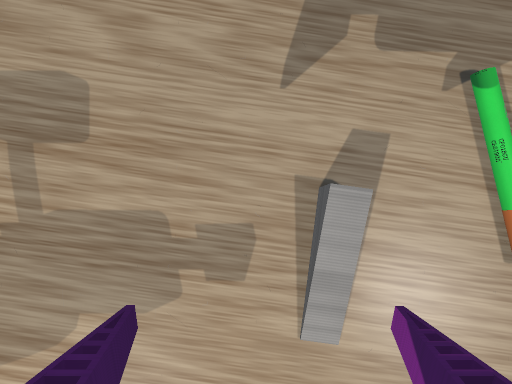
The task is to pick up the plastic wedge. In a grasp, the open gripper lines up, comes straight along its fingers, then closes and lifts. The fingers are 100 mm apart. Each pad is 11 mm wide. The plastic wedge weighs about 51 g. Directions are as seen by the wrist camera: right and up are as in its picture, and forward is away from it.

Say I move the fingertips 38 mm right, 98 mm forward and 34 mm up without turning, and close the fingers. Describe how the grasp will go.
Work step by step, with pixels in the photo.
Open fingertips: [243, 213] and [391, 214]
Their height above the table: 16 mm
Way in: clear.
The fingers overlap it by 15 mm from their tips.
Width at the pads: 26 mm
Once gripped, the pads press on it head-on.
Weight: about 51 g
Center of mass: [334, 244]
The pads can hold that.
Answer: It's held firmly, and lifts cleanly.

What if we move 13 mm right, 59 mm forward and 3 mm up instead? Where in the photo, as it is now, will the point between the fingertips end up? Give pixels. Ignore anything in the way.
[286, 273]

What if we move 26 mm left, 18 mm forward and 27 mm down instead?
[206, 364]
